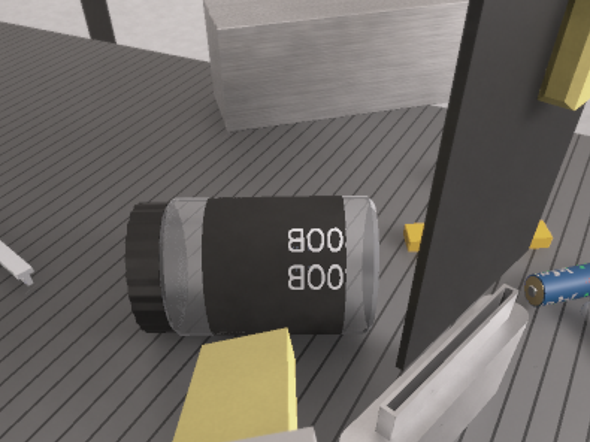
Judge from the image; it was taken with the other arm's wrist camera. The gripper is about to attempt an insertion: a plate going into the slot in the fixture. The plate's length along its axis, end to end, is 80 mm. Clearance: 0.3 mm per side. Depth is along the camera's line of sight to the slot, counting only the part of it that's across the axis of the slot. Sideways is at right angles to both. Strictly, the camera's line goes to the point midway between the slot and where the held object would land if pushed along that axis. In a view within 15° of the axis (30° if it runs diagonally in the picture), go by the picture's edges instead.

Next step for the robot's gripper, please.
It's lined up and straight, so push it straight in.
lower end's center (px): (468, 303)
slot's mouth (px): (455, 343)
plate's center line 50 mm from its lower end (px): (528, 113)
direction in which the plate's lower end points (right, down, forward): [0.03, 0.66, 0.75]
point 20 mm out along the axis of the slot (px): (472, 290)
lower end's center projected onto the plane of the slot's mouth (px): (455, 343)
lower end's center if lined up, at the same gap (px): (468, 302)
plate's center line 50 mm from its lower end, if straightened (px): (528, 113)
